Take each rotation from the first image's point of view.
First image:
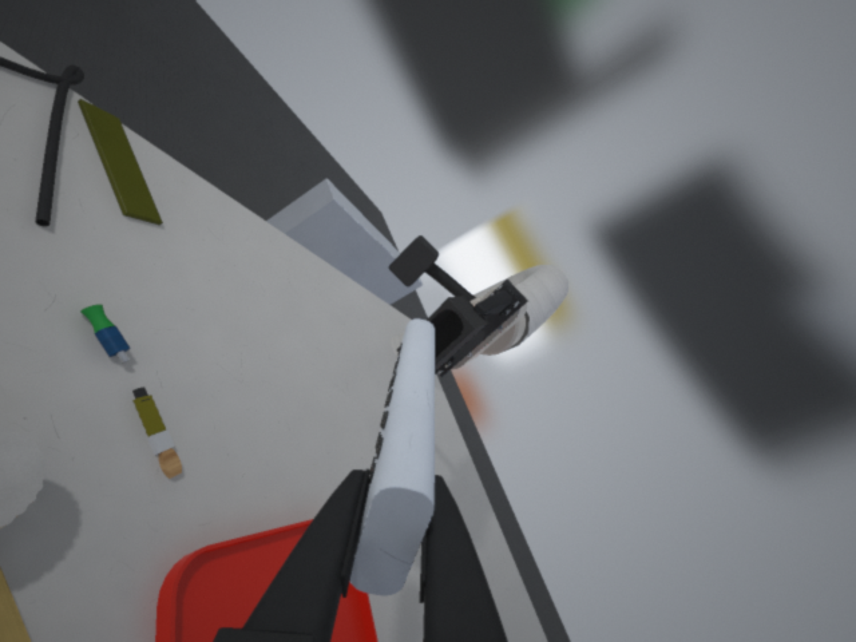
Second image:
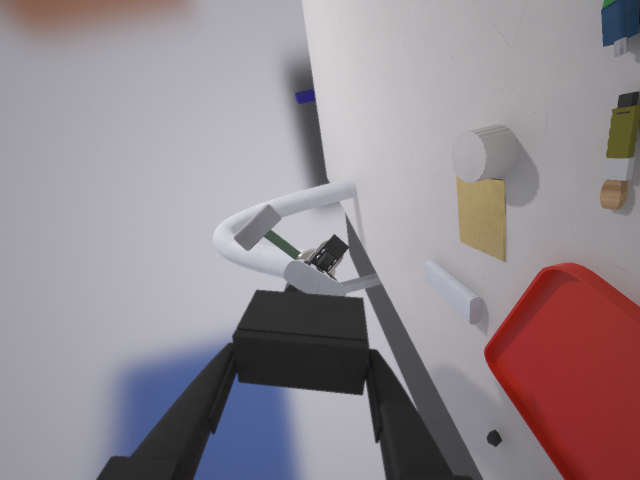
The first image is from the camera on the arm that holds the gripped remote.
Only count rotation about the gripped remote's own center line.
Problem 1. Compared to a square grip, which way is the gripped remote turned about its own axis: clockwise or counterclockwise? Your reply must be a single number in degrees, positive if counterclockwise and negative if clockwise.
-12
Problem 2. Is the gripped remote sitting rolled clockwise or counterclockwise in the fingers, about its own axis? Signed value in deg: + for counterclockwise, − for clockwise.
-12
